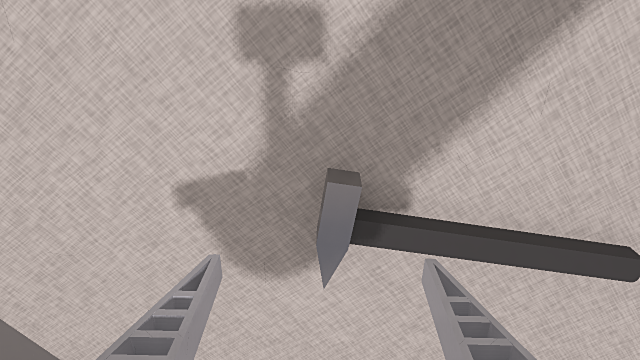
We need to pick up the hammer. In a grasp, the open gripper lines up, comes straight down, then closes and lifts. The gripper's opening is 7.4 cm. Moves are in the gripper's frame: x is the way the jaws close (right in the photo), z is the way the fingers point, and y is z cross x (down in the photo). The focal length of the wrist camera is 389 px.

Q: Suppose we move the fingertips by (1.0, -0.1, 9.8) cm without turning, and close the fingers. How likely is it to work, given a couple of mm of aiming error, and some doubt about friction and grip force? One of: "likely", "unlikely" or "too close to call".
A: unlikely

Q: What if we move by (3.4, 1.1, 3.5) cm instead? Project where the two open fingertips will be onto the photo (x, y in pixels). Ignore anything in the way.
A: (316, 238) and (478, 241)

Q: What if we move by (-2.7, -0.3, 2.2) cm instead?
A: (168, 223) and (346, 227)
